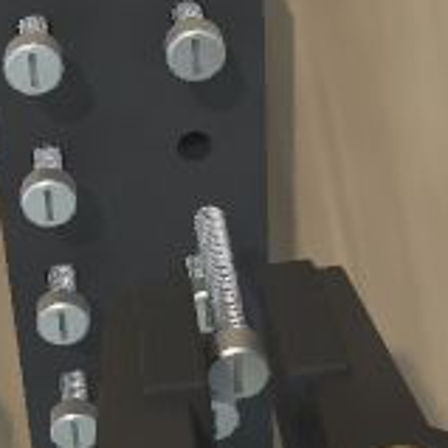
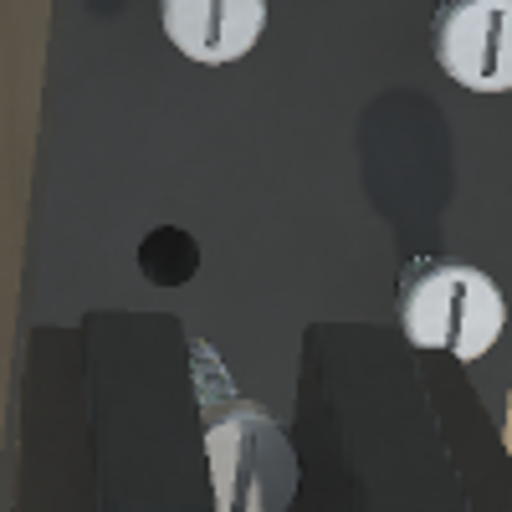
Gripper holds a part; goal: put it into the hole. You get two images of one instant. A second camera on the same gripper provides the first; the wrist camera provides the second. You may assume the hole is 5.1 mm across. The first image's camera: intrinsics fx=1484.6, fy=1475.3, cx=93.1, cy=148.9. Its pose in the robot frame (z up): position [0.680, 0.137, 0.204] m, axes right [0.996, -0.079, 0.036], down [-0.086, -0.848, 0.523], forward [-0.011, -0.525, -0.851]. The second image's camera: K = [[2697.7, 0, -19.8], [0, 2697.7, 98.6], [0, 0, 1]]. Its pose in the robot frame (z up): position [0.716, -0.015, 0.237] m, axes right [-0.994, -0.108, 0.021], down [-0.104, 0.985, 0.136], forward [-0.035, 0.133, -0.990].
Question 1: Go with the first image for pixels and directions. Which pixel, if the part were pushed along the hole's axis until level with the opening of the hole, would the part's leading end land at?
x=192, y=126

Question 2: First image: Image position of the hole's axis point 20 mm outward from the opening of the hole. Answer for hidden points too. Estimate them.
x=208, y=225

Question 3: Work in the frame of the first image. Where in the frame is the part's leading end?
x=209, y=217

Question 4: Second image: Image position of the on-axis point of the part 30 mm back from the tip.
x=241, y=470

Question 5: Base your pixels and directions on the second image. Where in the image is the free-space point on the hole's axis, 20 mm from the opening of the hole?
x=192, y=309

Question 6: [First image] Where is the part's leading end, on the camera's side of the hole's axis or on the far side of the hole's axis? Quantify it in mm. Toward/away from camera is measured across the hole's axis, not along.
Camera's side, 3 mm

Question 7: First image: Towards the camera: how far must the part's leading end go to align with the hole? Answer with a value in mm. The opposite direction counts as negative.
-3

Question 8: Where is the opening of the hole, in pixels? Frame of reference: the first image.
x=194, y=146

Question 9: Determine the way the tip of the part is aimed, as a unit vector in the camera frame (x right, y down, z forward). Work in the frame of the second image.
[-0.02, -0.12, 0.99]

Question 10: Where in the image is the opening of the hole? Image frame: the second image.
x=168, y=256

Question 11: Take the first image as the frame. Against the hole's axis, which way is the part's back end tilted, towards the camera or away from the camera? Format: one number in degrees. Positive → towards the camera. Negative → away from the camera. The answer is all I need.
-1

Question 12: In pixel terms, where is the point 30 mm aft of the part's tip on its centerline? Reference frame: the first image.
x=237, y=370

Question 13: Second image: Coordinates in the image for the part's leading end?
x=193, y=364

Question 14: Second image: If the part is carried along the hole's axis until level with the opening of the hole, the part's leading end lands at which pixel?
x=165, y=297

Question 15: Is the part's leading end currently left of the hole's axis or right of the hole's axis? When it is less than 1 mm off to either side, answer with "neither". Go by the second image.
neither
